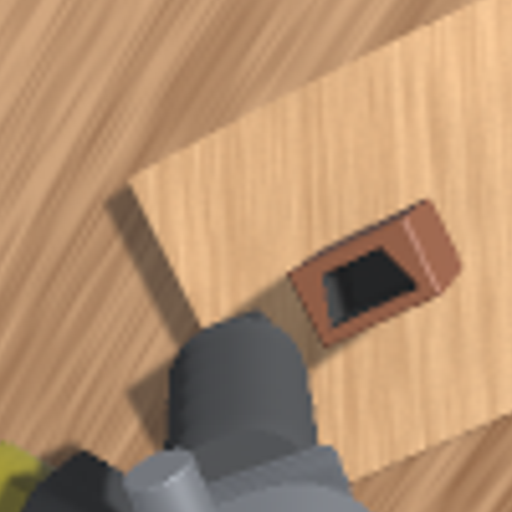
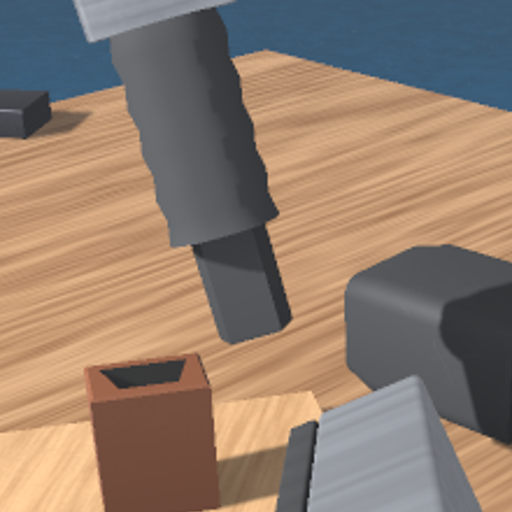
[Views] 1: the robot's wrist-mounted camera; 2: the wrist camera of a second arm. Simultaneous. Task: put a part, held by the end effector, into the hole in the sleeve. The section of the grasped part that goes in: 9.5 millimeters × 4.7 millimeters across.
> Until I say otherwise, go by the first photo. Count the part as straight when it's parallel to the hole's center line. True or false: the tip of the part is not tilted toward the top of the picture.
False

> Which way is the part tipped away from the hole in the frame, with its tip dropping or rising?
rising

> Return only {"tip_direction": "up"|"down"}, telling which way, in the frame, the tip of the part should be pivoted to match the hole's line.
{"tip_direction": "down"}

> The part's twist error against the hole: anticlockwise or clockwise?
The twist error is clockwise.

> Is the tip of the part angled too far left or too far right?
Too far left

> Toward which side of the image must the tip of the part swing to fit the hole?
Right

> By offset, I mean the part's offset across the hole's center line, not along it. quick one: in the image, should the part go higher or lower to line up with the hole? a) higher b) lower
a

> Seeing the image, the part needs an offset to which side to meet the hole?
The right

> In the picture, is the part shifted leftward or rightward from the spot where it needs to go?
It's shifted leftward.

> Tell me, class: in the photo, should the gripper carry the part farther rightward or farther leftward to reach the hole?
It should carry it farther rightward.
